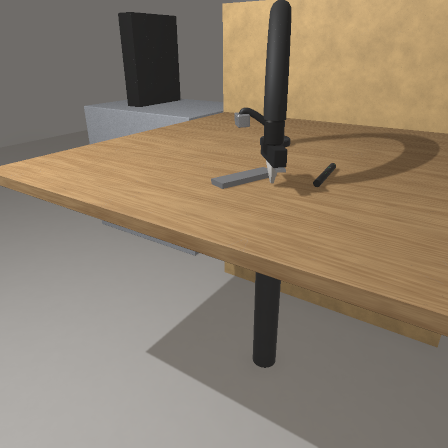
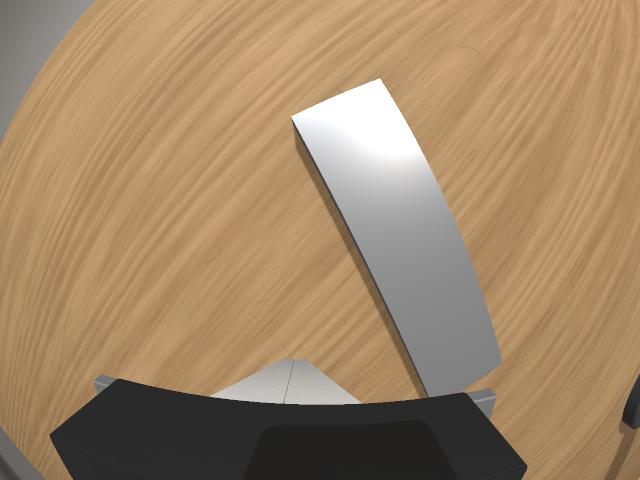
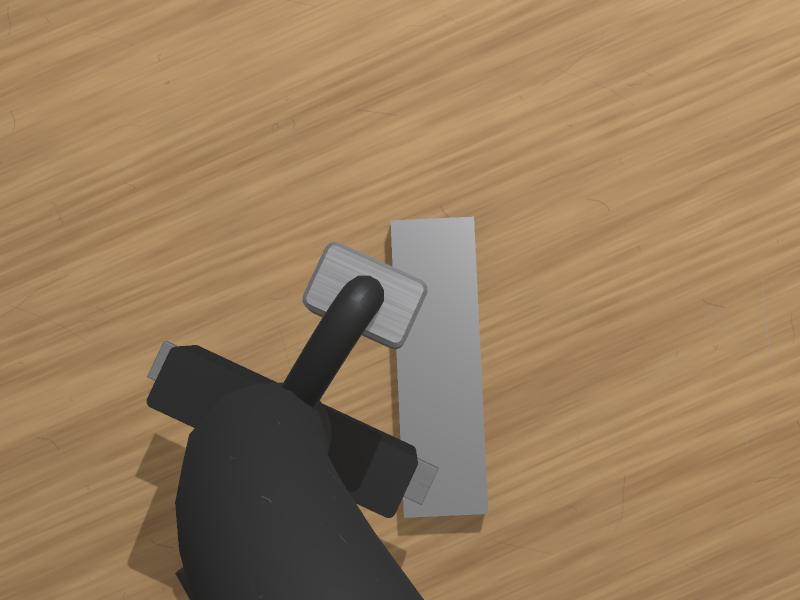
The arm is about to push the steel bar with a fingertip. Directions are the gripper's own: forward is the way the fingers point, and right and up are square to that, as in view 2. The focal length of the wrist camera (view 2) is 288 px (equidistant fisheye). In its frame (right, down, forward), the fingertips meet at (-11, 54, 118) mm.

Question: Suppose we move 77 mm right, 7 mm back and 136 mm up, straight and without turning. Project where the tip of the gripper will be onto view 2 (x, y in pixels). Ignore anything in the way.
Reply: (466, 64)

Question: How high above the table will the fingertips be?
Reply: 15 mm

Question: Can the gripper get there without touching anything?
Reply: No.
